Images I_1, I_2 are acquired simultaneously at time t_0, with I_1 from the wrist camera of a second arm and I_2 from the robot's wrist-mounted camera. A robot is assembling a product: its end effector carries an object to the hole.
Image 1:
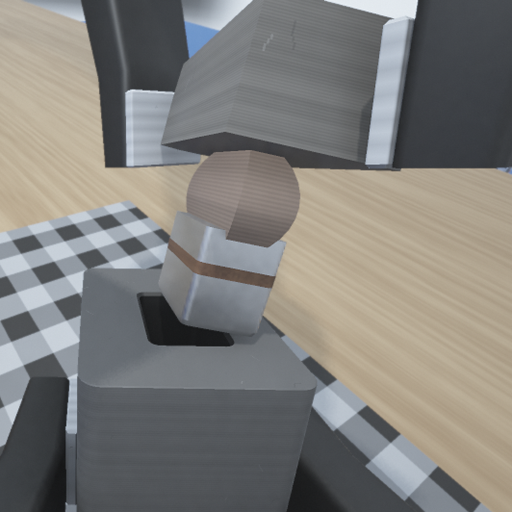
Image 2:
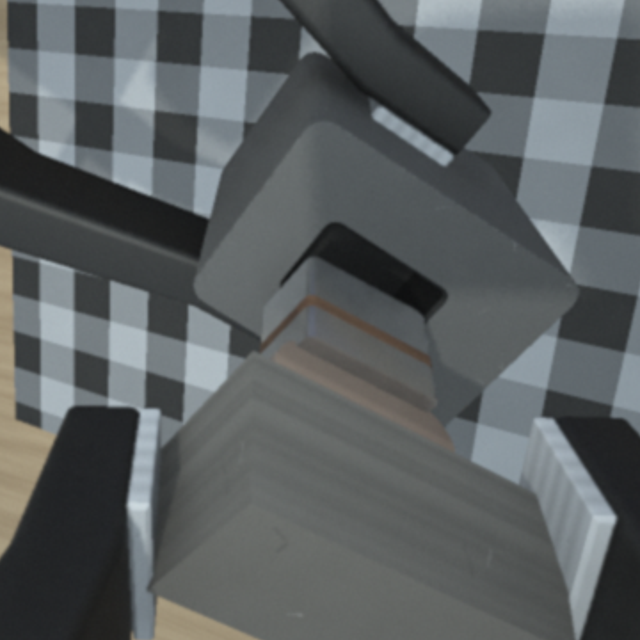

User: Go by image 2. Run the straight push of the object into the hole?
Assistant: No. Swing the object's tail end 4° to the right and 11° nearer to the camera, pivoting on its leading end. Move the object 4 mm to the right and 2 mm nearer to the camera. Then guide it straight in.

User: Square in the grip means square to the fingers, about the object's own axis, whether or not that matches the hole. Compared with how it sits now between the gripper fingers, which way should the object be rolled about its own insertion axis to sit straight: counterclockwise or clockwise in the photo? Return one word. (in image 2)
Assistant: counterclockwise

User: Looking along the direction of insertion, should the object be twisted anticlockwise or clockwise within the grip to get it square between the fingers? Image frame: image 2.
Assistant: anticlockwise

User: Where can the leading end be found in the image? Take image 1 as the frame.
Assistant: (200, 309)

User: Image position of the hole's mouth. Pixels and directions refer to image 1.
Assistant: (179, 315)

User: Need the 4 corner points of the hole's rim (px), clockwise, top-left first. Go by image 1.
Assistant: (138, 293), (200, 294), (232, 344), (152, 343)

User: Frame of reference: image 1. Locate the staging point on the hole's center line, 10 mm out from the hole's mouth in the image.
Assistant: (184, 269)

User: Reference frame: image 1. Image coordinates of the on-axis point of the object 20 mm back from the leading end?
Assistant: (229, 210)

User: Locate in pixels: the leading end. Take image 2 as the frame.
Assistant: (342, 309)

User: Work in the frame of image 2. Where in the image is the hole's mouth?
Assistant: (362, 291)

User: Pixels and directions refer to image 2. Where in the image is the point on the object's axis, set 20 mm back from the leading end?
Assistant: (346, 411)

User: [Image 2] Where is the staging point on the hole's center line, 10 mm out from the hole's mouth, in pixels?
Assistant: (368, 325)

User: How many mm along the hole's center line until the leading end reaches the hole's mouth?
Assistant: 2 mm

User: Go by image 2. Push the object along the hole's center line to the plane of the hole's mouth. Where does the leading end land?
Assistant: (341, 302)

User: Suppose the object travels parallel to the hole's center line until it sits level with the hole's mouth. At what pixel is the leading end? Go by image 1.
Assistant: (199, 319)
